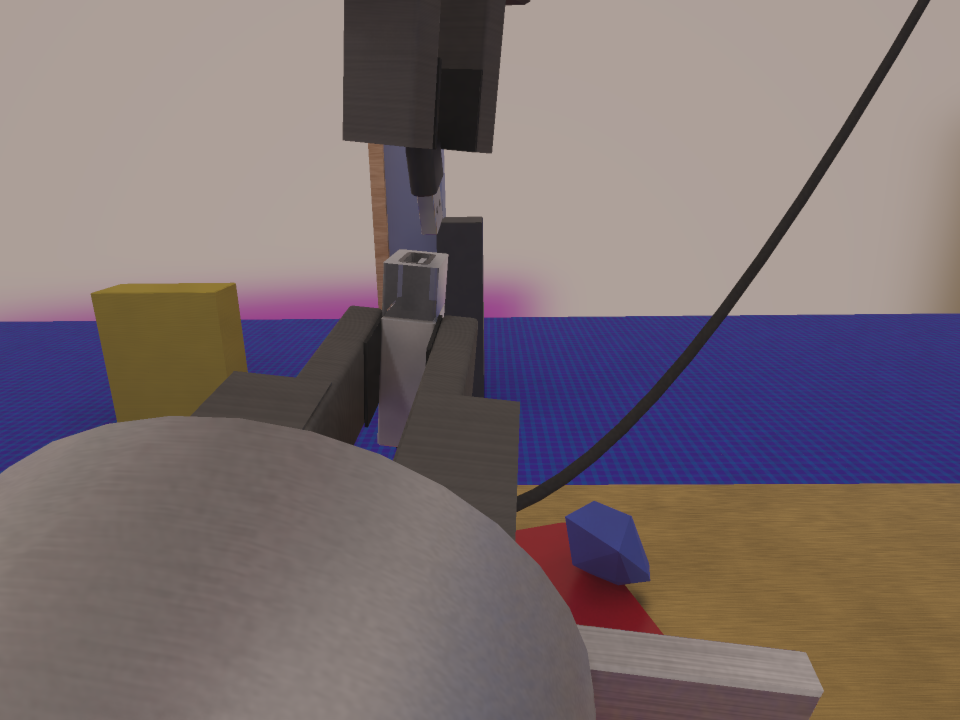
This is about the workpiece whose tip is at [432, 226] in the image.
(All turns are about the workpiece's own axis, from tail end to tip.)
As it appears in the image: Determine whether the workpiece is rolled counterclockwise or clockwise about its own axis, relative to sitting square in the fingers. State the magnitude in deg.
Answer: Counterclockwise, 28 deg
